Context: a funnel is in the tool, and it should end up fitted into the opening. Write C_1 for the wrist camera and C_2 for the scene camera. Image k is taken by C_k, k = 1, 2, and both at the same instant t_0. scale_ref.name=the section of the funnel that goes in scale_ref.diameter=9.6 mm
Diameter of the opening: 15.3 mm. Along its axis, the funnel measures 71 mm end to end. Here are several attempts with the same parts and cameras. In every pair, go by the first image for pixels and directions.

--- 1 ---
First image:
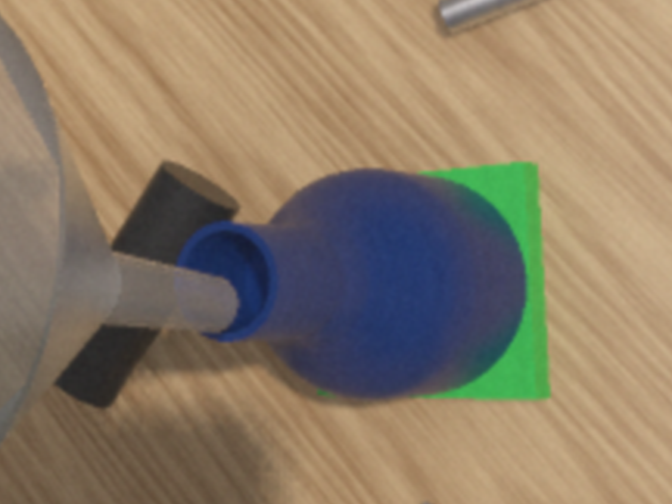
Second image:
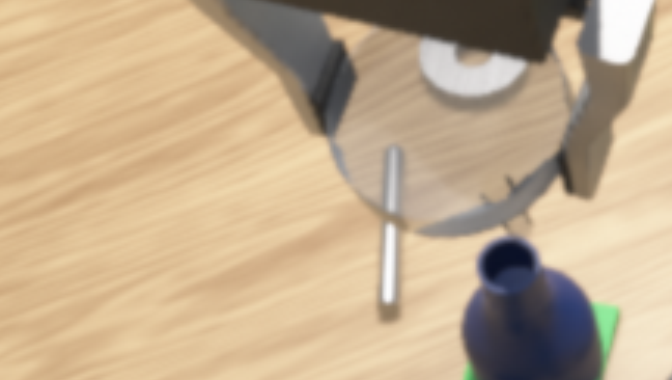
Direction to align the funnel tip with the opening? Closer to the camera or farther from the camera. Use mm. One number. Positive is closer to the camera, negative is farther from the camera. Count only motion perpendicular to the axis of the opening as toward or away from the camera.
-6.3
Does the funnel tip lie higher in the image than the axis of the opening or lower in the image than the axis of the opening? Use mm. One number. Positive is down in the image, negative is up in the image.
+3.3
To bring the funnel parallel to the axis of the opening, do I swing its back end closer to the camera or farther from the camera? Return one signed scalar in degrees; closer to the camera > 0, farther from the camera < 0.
+4

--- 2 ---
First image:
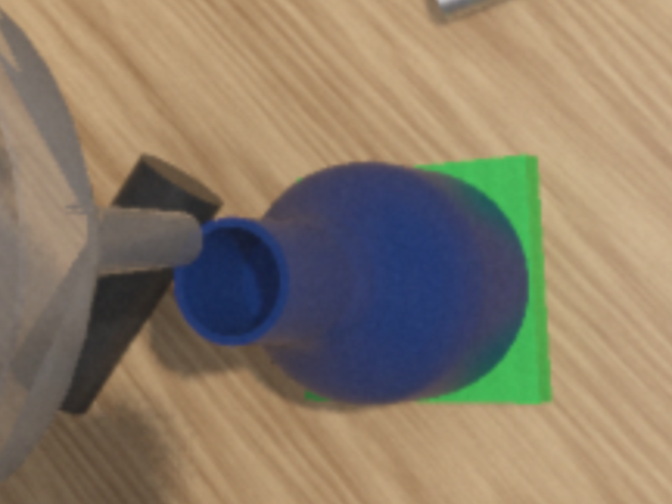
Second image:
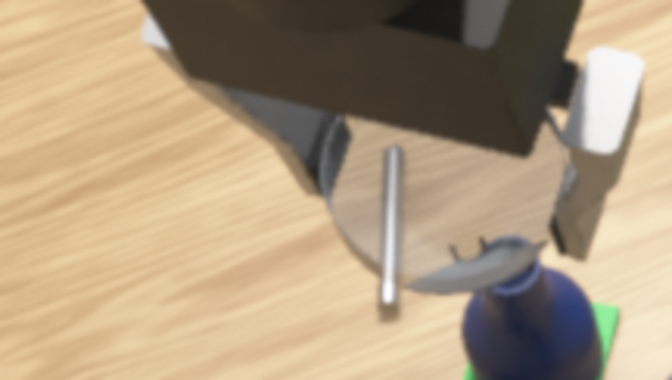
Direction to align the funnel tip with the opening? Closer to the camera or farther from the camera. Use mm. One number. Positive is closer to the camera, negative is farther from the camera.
+8.0
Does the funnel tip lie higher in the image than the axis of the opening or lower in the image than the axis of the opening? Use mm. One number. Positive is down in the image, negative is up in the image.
-5.7
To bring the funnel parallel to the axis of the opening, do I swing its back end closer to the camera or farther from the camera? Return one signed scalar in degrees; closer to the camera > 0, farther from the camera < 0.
+1
